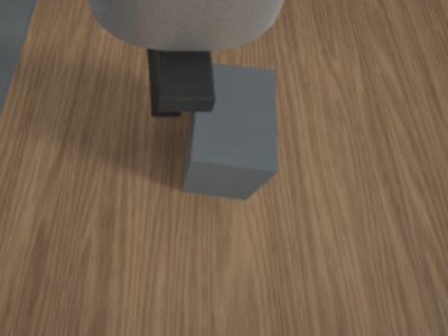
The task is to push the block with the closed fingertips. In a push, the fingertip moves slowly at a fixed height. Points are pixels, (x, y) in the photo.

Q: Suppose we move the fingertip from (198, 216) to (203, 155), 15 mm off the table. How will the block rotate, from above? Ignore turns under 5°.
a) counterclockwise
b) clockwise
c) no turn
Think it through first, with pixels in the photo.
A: In the photo, it goes mostly up.
The center of mass is at (224, 135). Projected to the push's height, it's at (220, 144).
The push's line passes left of the center of mass.
Pushing up, left of the center of mass, turns it clockwise.
Answer: b
